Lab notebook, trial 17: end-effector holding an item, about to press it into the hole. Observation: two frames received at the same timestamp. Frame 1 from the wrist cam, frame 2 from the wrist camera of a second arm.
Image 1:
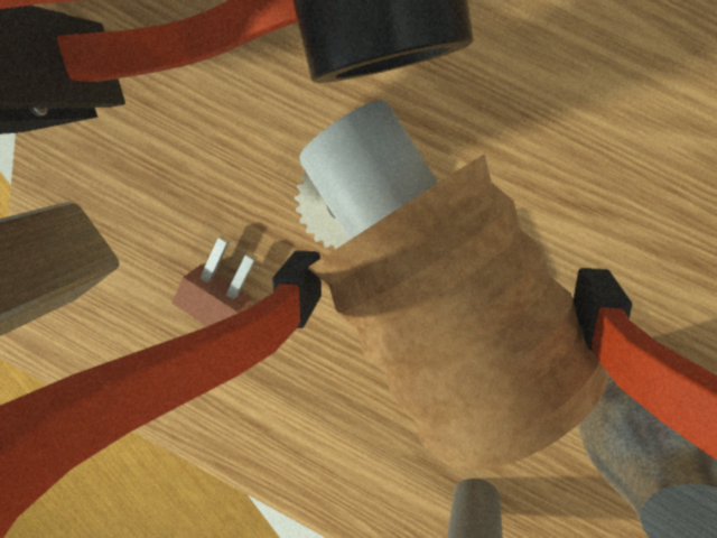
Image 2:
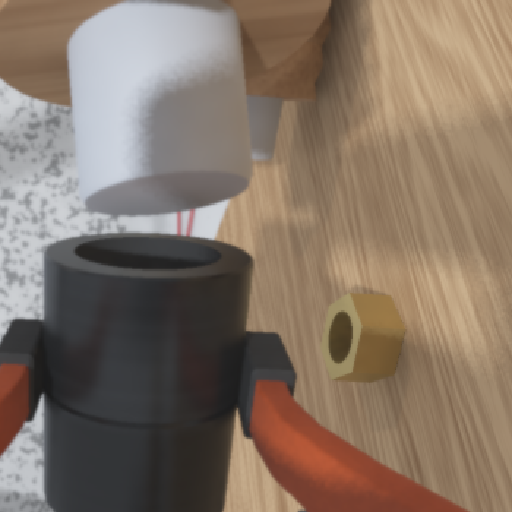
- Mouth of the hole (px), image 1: (391, 63)
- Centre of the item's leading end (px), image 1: (342, 130)
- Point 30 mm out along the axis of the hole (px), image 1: (420, 221)
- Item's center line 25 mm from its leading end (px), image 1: (410, 237)
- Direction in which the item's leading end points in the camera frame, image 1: [-0.54, -0.84, -0.05]
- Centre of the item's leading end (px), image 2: (165, 196)
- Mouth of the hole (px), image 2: (146, 251)
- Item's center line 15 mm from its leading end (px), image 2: (154, 74)
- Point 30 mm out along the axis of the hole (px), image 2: (160, 20)
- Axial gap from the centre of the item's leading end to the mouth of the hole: 10 mm
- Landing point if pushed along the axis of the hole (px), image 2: (160, 273)
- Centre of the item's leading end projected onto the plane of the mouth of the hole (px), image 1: (330, 79)
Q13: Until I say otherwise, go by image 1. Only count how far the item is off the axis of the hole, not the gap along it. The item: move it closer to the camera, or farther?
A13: Closer
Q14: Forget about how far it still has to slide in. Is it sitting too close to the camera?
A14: No
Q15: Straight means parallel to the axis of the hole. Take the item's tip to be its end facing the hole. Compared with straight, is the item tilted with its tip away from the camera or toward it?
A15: It's tilted with its tip away from the camera.
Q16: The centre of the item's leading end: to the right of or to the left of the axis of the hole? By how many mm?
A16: 12 mm left
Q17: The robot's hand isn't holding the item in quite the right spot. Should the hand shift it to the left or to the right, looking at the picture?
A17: It should shift it to the right.
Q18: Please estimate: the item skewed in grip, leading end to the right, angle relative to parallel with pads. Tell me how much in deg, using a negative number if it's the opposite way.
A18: -35.3
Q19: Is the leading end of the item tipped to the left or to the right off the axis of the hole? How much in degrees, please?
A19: 20.7° left
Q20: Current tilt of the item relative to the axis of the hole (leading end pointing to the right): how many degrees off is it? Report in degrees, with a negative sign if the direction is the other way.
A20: -20.7
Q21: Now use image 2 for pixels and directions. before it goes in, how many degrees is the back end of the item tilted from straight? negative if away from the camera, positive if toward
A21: -22.1°
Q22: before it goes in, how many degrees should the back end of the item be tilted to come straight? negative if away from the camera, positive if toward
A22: +22.1°
